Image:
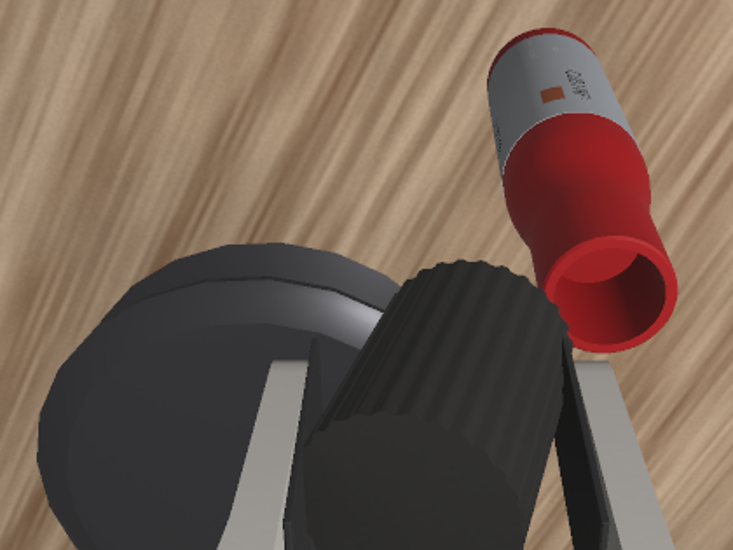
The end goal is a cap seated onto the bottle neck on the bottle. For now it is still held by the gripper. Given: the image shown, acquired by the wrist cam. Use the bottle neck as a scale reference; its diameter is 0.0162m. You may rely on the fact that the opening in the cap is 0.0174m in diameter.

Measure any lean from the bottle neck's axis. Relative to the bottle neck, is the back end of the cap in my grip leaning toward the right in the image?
No

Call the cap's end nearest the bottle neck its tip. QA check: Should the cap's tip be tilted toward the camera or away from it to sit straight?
The tip should be tilted 4° toward the camera.

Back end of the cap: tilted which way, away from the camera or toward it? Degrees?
Toward the camera, 4°

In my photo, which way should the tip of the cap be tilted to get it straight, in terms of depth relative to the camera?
Toward the camera

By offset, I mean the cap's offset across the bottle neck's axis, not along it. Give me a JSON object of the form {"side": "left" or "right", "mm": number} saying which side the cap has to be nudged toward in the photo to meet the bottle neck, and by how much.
{"side": "right", "mm": 15.7}

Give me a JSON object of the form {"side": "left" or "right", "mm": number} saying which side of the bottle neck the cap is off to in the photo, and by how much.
{"side": "left", "mm": 15.7}
